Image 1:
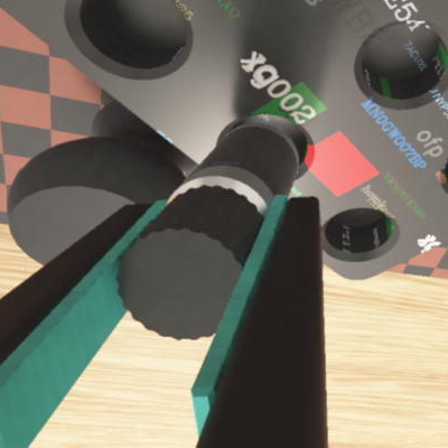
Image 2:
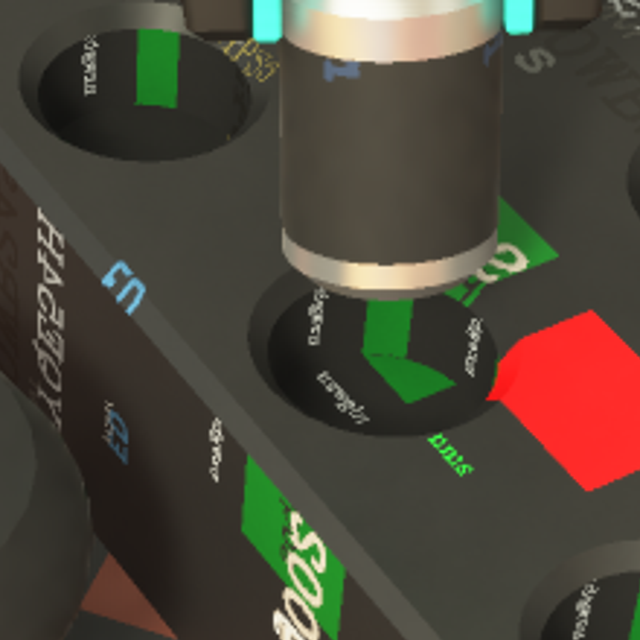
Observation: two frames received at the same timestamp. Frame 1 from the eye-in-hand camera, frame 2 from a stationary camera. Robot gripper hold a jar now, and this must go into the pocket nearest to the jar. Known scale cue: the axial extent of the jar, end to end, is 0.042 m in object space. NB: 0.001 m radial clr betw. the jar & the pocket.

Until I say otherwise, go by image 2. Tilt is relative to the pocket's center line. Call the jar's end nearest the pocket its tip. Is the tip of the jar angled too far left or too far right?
Too far right
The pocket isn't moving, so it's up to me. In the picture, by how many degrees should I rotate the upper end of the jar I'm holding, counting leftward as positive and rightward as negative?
-6°
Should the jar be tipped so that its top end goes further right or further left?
right
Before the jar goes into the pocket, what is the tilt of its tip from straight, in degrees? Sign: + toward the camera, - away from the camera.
+17°
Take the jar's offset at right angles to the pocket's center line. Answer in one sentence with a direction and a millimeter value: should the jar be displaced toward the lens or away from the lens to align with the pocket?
It should be displaced 3.9 mm toward the lens.
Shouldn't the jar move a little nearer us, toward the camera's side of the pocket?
Yes
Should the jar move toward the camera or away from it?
toward
